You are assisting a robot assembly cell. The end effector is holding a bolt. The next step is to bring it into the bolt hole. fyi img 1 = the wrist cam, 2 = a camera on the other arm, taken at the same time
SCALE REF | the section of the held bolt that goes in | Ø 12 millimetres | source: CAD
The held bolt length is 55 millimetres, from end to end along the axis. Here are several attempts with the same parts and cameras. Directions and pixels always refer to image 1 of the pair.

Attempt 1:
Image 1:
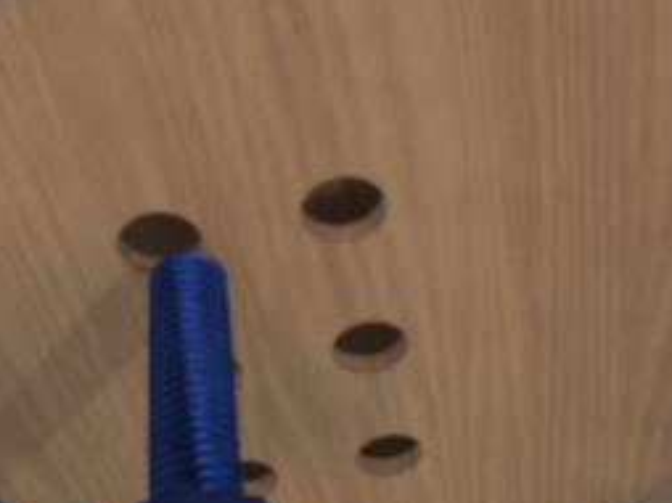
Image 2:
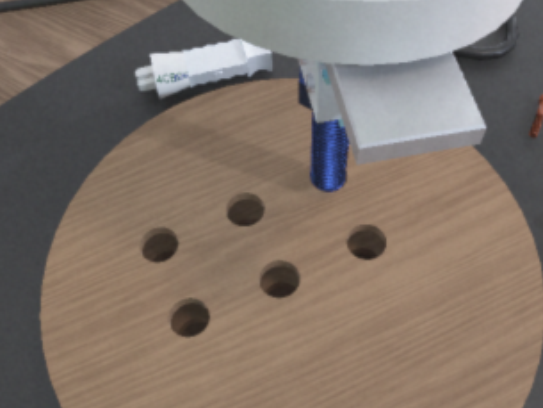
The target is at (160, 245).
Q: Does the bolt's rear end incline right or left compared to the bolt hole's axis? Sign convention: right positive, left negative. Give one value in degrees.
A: +1
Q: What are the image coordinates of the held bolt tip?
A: (188, 279)
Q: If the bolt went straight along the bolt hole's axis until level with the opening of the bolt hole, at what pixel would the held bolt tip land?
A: (188, 252)
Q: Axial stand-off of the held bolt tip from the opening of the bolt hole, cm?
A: 0.60 cm

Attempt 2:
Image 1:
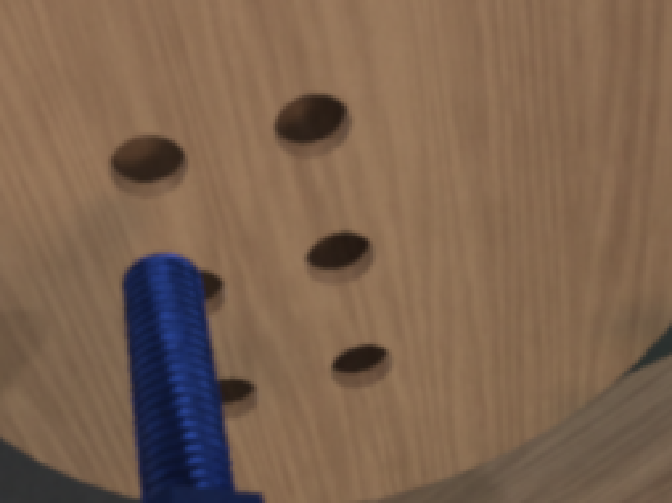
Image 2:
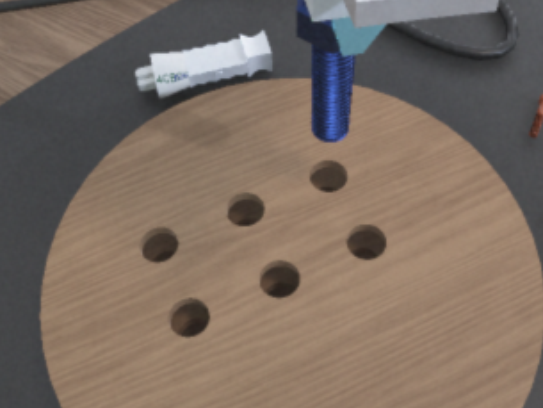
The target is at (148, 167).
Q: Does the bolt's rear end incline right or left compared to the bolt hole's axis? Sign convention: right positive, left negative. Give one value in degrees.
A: 0
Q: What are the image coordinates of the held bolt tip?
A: (161, 280)
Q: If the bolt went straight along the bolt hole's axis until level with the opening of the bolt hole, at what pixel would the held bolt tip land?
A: (149, 168)
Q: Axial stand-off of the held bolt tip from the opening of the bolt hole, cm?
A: 2.72 cm

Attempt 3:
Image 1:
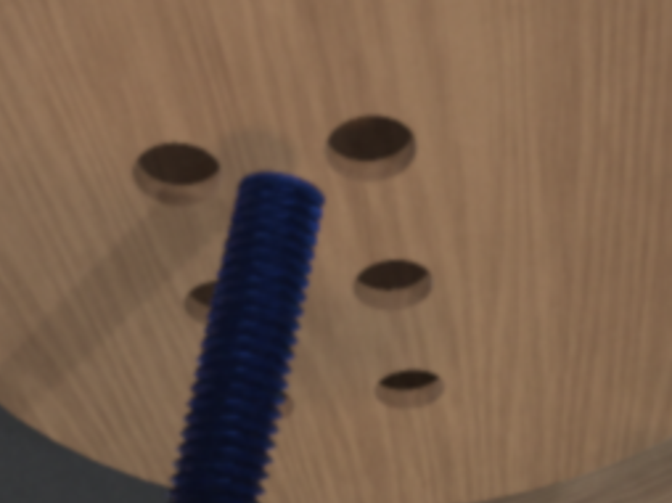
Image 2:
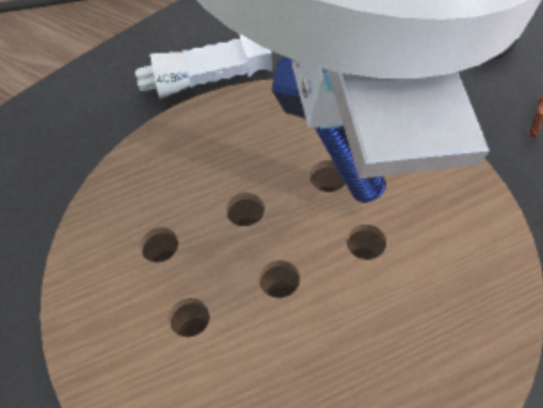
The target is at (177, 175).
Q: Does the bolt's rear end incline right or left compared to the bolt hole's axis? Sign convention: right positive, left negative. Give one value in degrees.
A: -10
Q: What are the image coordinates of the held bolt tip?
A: (282, 190)
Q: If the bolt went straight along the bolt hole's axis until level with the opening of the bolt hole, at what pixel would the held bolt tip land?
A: (282, 129)
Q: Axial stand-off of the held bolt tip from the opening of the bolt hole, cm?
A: 1.16 cm

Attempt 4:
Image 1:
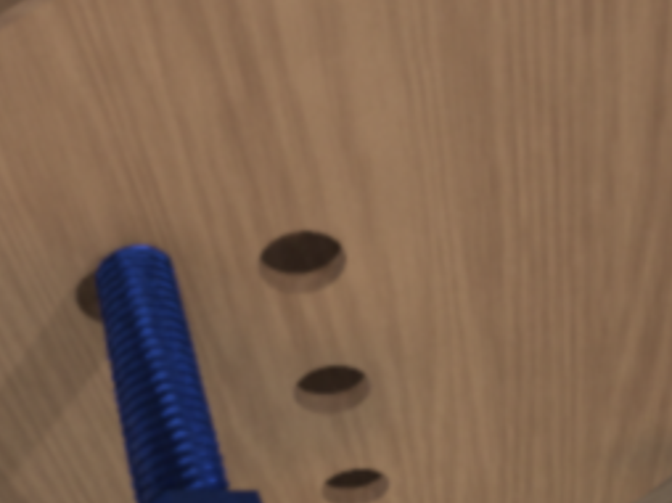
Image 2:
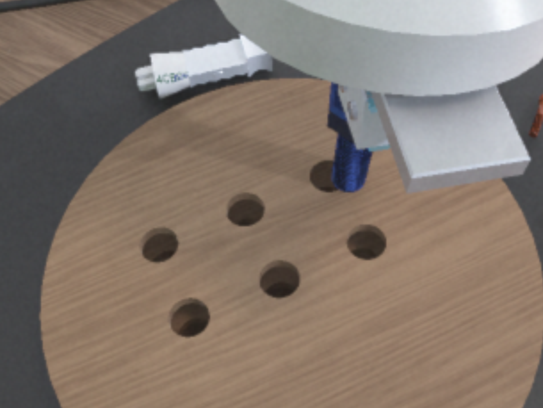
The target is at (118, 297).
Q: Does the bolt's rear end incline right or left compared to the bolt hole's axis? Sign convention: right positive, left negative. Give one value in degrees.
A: +9
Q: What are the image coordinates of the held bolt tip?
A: (133, 272)
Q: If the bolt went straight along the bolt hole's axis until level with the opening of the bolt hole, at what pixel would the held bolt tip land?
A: (134, 267)
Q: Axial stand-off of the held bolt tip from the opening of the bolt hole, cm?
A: 0.10 cm

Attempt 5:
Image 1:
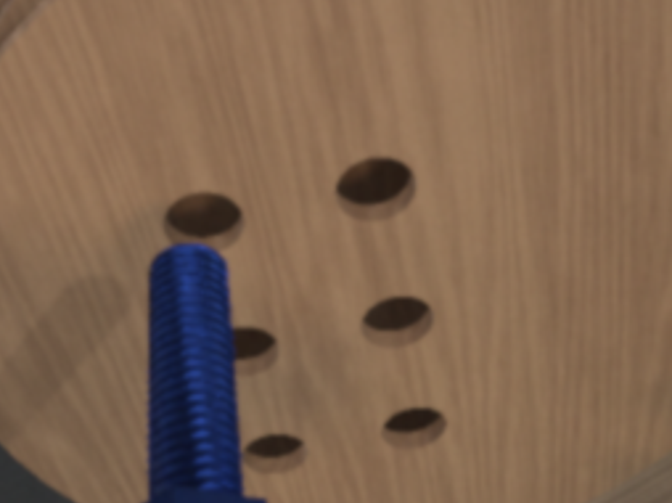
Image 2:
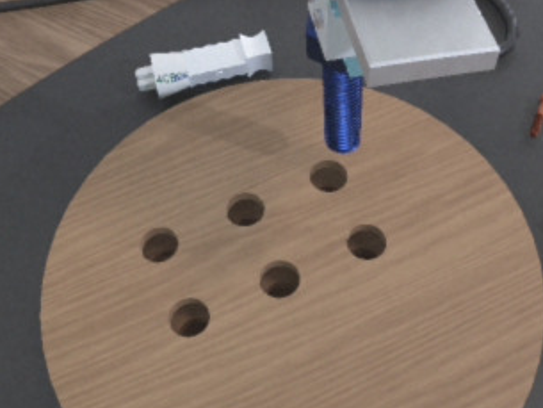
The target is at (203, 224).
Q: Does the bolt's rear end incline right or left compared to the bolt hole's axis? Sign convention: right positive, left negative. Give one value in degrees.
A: 0
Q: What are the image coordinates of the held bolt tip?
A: (188, 270)
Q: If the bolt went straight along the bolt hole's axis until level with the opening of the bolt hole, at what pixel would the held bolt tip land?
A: (186, 201)
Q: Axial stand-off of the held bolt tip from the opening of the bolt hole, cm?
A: 1.60 cm
